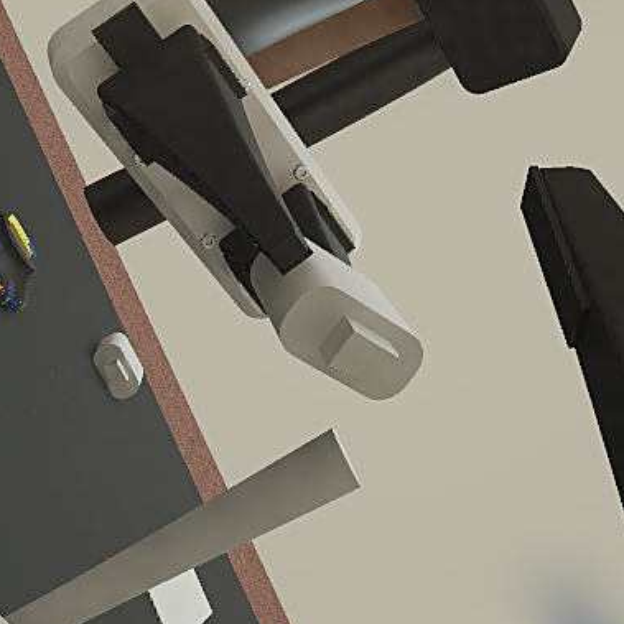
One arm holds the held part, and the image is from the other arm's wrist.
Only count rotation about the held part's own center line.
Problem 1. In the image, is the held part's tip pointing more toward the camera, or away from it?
toward

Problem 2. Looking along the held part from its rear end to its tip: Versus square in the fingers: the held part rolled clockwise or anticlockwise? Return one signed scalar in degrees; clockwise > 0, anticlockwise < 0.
19
